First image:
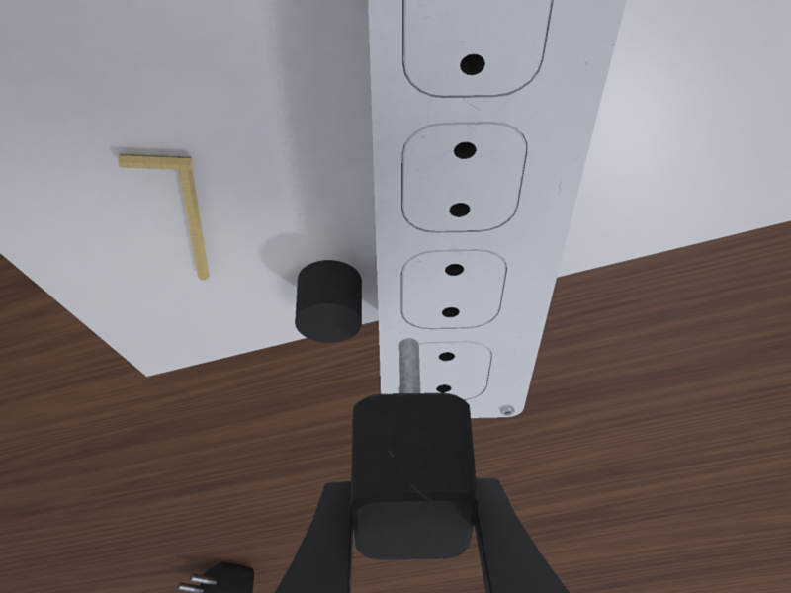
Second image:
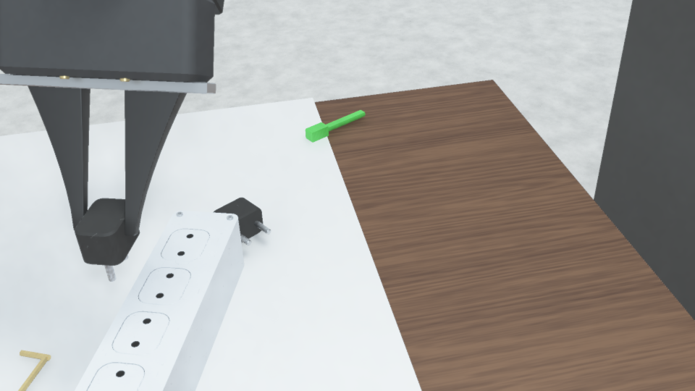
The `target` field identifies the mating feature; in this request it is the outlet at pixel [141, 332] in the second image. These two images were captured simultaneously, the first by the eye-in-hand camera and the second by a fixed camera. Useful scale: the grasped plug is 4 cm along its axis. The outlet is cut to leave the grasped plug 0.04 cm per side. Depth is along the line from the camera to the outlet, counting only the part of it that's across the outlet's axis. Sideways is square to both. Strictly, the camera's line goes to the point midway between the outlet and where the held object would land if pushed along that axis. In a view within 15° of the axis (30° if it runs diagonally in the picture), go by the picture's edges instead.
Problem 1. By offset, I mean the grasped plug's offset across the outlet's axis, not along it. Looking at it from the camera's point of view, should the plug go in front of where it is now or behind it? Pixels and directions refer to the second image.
front
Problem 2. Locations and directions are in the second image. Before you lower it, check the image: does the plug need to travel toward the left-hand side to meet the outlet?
No
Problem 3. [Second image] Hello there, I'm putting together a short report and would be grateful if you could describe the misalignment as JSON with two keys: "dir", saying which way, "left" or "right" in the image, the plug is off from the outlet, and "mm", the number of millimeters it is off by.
{"dir": "left", "mm": 3}
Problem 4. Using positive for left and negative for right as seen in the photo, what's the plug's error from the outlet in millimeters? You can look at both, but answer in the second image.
+3 mm
